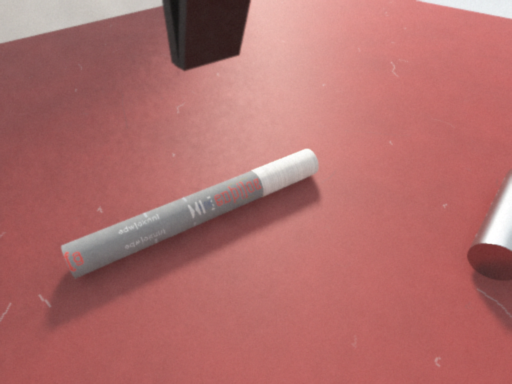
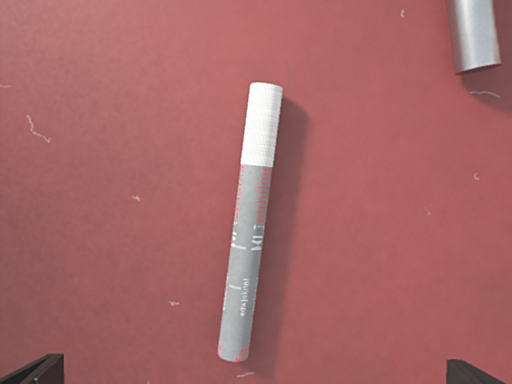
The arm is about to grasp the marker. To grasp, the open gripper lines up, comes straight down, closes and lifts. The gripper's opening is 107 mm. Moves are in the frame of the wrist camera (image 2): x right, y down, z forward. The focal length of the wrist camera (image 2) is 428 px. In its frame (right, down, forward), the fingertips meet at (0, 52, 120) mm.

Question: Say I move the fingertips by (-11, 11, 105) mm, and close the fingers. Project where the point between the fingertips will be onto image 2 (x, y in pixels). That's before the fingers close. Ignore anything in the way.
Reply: (235, 311)

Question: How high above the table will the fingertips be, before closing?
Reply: 7 mm

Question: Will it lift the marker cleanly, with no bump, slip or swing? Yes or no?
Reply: Yes
